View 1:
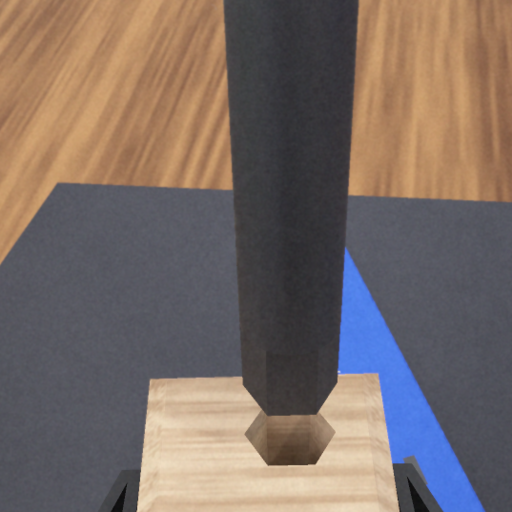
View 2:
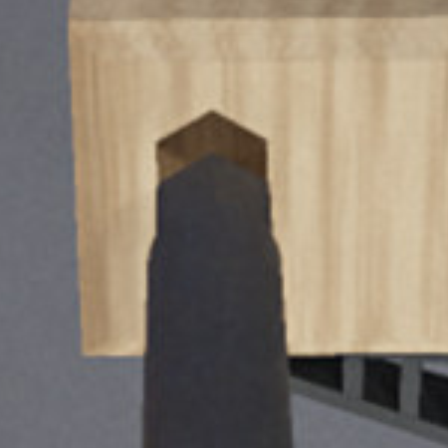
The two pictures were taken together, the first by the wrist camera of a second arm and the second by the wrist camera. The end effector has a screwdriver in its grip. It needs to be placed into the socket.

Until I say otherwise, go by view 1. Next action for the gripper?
It's lined up and straight, so slide it straight in.
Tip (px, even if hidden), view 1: (290, 387)
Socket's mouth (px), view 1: (289, 433)
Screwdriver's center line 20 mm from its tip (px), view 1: (290, 237)
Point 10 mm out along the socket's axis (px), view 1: (290, 371)
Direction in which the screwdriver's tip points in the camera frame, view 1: [0.03, 0.74, 0.68]
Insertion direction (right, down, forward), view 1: [0.03, 0.74, 0.68]
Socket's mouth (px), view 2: (212, 172)
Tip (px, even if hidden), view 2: (213, 211)
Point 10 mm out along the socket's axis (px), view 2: (213, 225)
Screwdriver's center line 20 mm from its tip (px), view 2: (215, 327)
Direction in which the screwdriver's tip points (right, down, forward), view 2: [-0.01, -0.61, 0.80]
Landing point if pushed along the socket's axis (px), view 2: (212, 172)
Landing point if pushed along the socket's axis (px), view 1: (289, 433)
